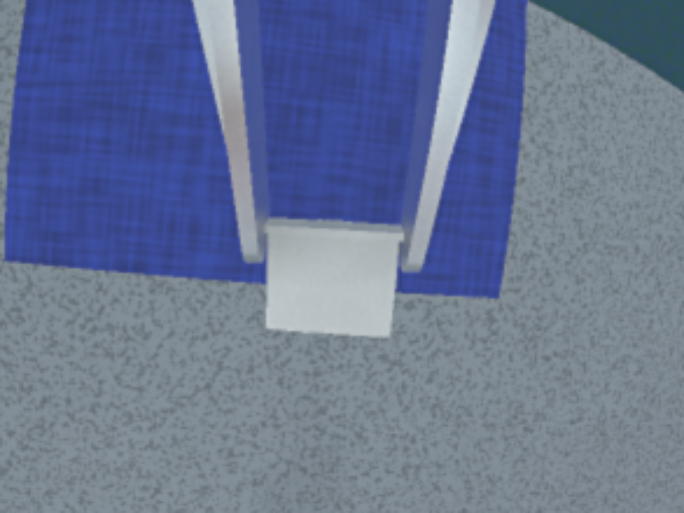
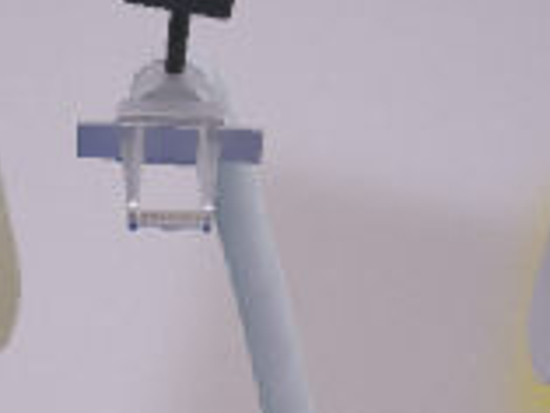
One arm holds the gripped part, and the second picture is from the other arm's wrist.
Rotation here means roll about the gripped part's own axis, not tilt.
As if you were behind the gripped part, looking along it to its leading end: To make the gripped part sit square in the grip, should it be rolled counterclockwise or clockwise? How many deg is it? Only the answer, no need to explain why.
Counterclockwise, 1°
